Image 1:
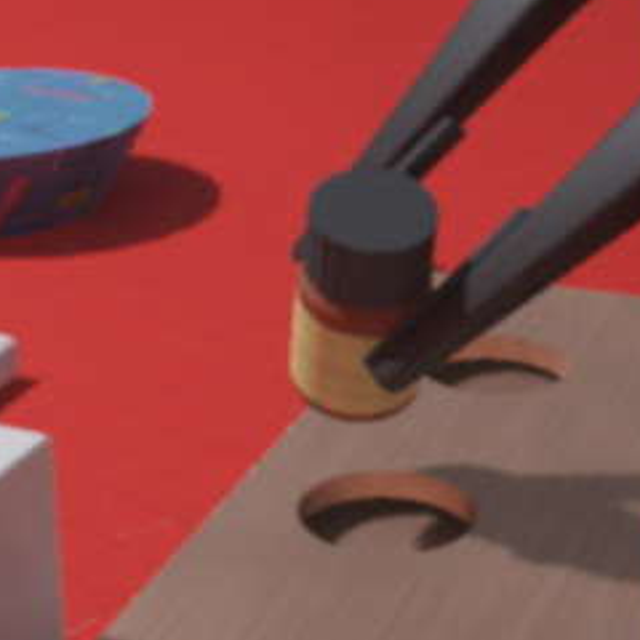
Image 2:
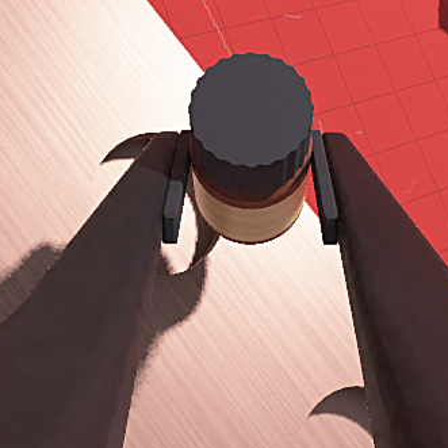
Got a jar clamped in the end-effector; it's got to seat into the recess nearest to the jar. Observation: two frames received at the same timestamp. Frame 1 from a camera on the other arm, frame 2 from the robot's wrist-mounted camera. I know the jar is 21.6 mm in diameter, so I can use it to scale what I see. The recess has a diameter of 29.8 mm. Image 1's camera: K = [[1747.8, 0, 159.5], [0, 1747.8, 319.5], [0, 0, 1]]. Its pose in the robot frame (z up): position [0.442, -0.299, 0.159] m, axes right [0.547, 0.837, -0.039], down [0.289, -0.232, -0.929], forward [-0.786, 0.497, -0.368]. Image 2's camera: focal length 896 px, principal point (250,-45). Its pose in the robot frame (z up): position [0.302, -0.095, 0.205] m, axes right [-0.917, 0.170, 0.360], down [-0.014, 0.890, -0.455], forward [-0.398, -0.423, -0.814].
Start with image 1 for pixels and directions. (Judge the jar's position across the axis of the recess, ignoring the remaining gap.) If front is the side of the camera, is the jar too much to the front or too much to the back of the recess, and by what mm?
Too much to the back, 12.5 mm.
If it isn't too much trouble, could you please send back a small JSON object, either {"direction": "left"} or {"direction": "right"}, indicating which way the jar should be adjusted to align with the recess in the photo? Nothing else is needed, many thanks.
{"direction": "right"}
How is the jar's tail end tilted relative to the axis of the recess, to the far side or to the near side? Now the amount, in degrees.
Near side, 21°
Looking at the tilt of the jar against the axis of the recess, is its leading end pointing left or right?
Left
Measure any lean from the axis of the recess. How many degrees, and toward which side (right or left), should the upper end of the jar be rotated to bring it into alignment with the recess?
4° to the left
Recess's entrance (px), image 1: (386,510)
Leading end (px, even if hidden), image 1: (354,384)
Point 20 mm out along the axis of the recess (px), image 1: (387,400)
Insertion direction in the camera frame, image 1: [0.04, 0.93, 0.37]
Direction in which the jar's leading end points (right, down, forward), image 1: [0.00, 0.73, 0.69]
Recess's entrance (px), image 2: (160,200)
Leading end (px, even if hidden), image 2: (250,193)
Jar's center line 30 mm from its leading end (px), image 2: (250,129)
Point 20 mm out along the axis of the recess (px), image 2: (189,176)
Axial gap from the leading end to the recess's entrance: 17.2 mm
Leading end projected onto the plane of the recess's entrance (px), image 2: (221,212)
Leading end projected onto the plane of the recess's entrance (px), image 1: (353,475)
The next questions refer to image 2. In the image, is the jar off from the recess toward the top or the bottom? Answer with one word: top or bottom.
bottom
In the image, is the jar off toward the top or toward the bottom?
Bottom
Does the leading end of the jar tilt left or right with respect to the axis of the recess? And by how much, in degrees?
Right, 21°
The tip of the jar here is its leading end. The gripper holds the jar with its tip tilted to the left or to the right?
The tip is tilted to the right.
